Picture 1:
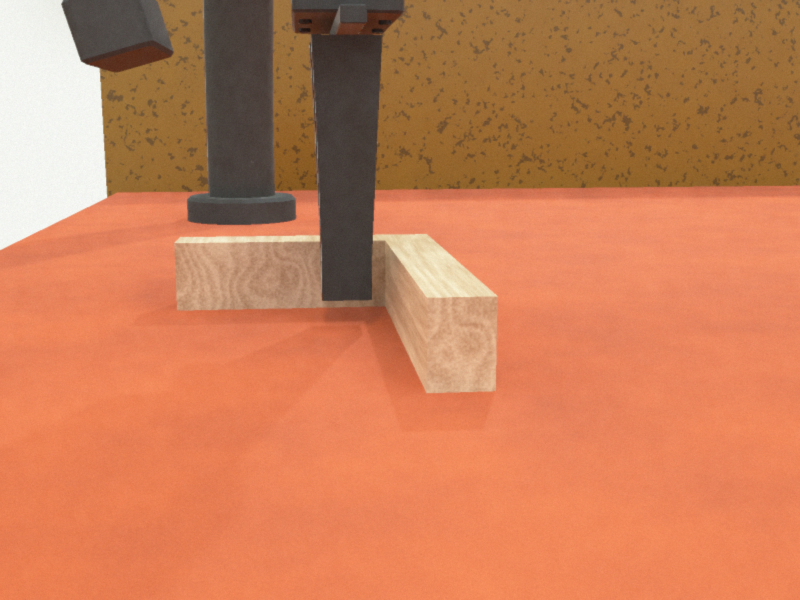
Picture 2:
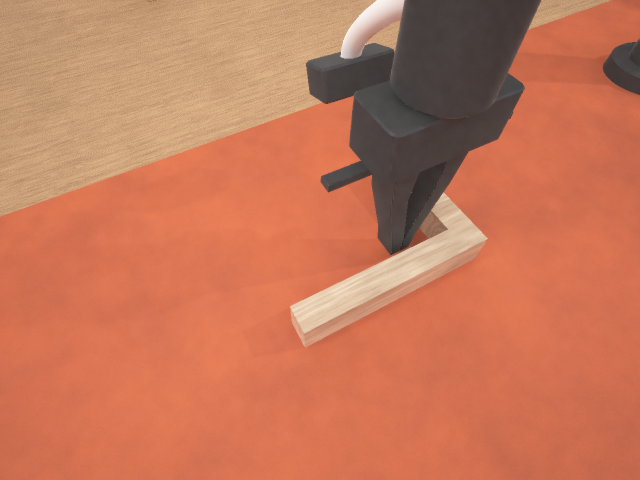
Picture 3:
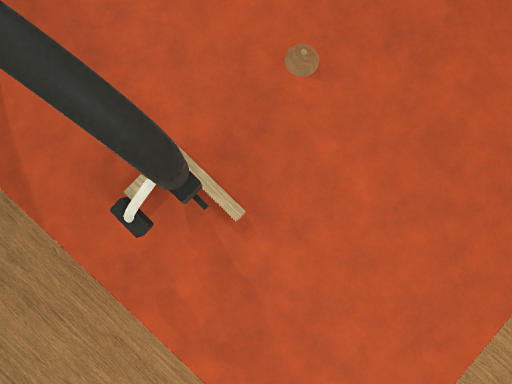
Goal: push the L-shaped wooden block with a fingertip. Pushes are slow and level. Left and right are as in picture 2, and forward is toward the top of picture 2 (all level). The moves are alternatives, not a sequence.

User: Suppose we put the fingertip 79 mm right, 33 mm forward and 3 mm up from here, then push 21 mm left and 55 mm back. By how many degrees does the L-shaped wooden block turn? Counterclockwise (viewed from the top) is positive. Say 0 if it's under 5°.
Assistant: -14

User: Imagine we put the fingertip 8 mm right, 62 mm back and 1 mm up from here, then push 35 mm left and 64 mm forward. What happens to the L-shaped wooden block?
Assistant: It slides, and turns clockwise by about 25° (seen from above).

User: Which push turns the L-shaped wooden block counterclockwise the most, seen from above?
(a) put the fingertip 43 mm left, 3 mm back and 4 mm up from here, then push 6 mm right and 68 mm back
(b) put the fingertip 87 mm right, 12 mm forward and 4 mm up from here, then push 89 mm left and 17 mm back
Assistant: (a)

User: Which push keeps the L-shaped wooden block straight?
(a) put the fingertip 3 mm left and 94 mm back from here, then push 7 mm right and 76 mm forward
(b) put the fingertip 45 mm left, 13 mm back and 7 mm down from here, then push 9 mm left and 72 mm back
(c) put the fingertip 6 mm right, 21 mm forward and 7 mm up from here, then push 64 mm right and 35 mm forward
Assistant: (a)

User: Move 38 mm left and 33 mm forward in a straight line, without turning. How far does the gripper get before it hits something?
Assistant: All the way

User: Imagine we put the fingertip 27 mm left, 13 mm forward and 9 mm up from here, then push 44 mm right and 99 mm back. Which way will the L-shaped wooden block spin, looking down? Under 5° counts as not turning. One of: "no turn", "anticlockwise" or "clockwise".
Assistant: anticlockwise
